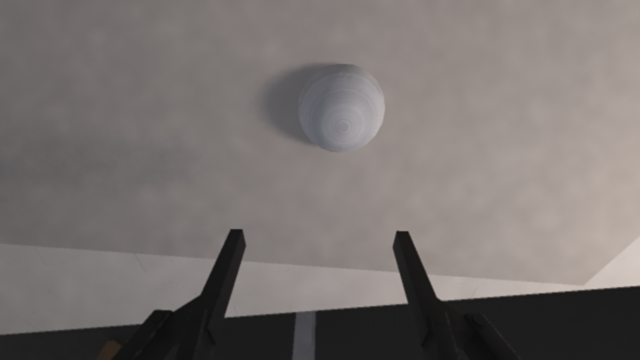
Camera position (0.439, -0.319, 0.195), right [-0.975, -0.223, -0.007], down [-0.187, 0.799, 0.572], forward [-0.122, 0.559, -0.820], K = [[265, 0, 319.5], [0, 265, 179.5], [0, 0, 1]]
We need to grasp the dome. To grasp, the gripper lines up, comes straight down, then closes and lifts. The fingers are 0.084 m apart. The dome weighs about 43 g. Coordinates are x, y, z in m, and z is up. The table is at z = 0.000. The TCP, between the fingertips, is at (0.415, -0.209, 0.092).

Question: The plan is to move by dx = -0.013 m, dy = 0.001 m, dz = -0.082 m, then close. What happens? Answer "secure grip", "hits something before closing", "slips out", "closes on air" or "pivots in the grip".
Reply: closes on air

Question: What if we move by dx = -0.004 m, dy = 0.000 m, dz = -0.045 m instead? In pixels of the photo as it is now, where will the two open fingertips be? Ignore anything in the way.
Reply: (265, 190) and (385, 192)

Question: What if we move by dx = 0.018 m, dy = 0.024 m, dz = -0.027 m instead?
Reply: (224, 228) and (347, 229)

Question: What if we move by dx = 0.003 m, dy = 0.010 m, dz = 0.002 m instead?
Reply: (236, 251) and (383, 252)

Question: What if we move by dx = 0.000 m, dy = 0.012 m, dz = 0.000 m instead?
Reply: (243, 251) and (386, 253)
